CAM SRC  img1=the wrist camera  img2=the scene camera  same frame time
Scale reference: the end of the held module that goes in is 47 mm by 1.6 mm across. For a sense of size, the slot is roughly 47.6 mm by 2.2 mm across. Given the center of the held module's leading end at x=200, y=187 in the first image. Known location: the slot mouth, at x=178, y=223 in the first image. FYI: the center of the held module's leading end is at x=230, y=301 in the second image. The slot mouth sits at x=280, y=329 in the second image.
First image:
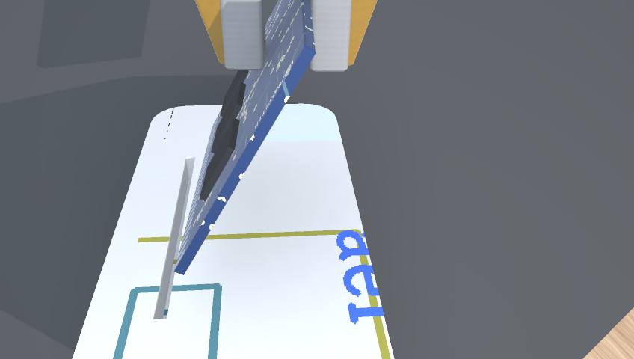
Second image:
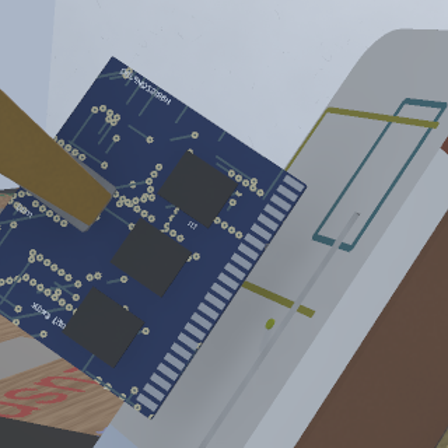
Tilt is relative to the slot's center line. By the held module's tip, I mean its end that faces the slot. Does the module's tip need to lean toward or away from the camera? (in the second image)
It needs to lean away from the camera.

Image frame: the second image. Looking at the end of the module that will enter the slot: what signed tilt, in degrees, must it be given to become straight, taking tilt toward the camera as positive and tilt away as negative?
-28.6°
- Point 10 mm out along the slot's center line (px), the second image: x=237, y=296
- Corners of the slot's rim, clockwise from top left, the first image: x=186, y=157, x=195, y=156, x=166, y=318, x=153, y=319
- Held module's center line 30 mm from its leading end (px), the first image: x=272, y=55
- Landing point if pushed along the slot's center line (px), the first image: x=204, y=219

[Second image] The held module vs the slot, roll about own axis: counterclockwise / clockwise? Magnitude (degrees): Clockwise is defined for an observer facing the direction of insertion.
Clockwise, 3.4°

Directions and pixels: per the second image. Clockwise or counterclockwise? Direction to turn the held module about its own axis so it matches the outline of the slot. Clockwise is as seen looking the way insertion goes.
Counterclockwise

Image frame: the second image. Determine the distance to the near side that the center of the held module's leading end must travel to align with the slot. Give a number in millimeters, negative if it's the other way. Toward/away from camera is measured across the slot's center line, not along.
5.0

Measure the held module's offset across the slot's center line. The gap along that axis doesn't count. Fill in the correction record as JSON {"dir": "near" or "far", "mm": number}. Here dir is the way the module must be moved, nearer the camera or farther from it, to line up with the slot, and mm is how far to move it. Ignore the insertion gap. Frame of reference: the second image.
{"dir": "near", "mm": 5.0}
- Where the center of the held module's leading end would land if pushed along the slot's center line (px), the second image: x=265, y=327
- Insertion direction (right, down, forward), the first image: [-0.03, 0.81, 0.58]
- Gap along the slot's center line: 8.1 mm
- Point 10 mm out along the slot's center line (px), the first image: x=171, y=182
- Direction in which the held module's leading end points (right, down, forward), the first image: [-0.50, 0.73, 0.47]
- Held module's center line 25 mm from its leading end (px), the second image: x=110, y=219

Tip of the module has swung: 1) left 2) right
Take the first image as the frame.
1
